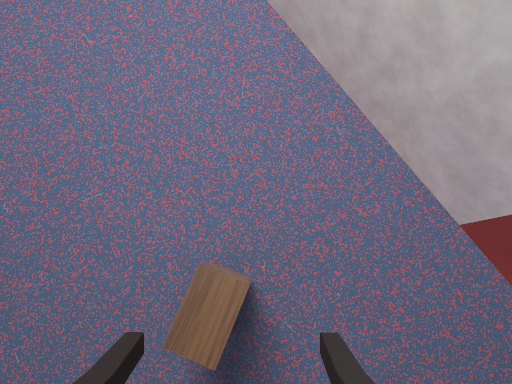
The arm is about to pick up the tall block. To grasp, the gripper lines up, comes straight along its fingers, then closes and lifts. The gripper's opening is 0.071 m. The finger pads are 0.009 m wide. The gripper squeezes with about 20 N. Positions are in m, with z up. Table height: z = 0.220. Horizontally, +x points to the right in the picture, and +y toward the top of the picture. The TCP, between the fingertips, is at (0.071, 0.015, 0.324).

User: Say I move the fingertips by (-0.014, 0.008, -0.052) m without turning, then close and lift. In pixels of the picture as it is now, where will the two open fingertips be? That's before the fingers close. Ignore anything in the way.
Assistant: (149, 307) and (276, 308)

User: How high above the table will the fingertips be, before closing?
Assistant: 0.052 m

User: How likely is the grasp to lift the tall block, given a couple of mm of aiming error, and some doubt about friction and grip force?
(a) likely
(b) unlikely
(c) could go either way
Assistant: a

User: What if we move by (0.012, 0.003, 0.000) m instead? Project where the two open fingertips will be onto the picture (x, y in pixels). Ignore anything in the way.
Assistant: (174, 335) and (349, 335)

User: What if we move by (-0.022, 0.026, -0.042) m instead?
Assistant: (131, 275) and (262, 275)

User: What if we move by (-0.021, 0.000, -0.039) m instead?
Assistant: (127, 326) and (264, 326)
